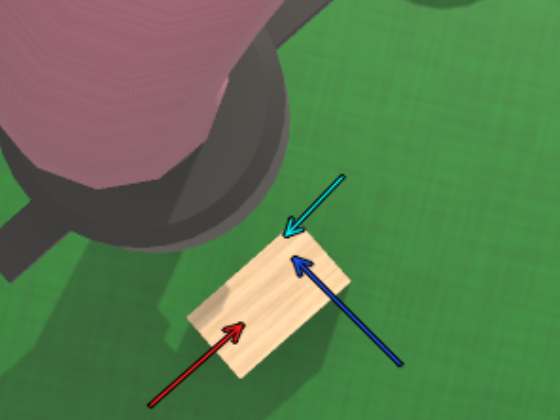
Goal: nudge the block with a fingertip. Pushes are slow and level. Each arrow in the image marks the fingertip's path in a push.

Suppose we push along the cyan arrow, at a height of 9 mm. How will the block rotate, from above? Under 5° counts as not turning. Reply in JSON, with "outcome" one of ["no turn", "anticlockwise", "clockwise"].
{"outcome": "anticlockwise"}
